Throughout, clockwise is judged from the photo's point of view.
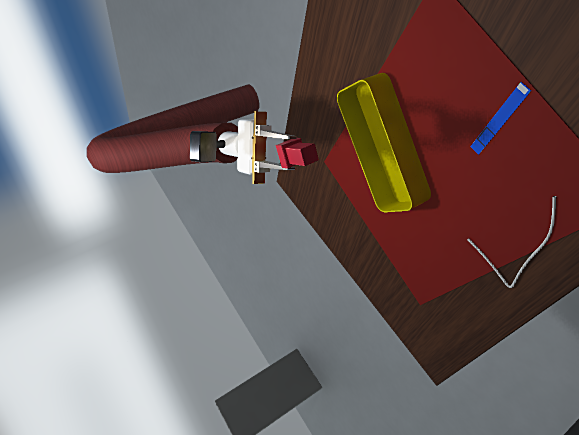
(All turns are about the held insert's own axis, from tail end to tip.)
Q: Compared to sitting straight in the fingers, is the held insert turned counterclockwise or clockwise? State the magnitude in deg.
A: counterclockwise, 19°
